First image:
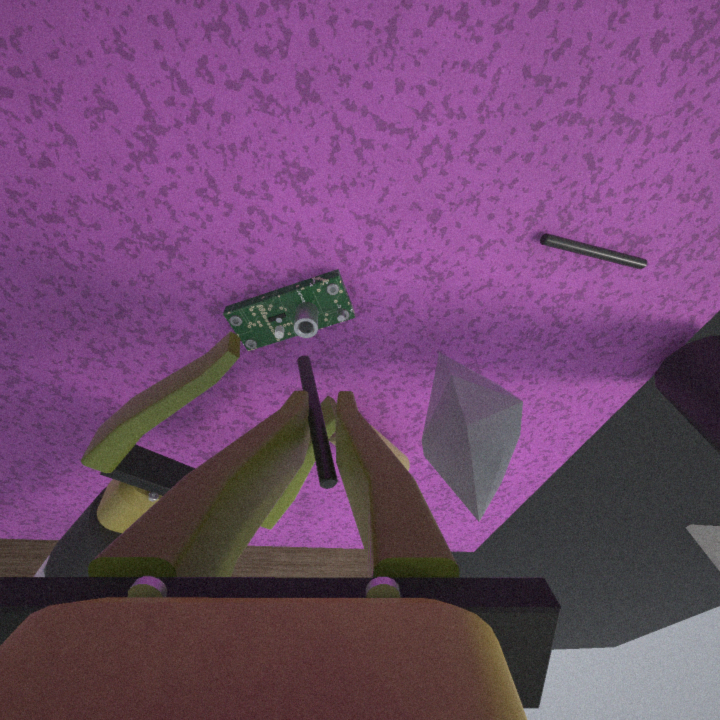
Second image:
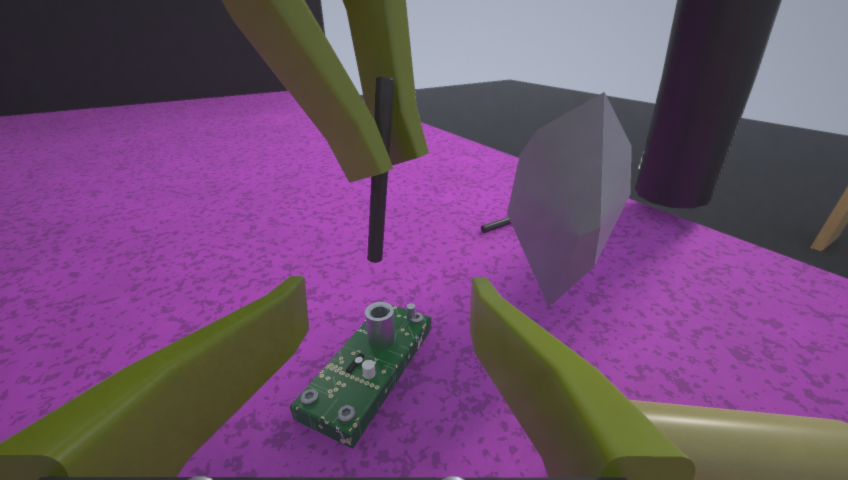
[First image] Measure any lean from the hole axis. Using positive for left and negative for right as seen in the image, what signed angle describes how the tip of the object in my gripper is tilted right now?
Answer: 10°
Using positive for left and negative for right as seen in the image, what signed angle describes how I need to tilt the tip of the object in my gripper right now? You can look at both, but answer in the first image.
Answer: -10°
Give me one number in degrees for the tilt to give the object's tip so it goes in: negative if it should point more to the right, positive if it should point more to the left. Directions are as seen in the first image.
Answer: -10°
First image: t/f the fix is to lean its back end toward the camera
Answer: false
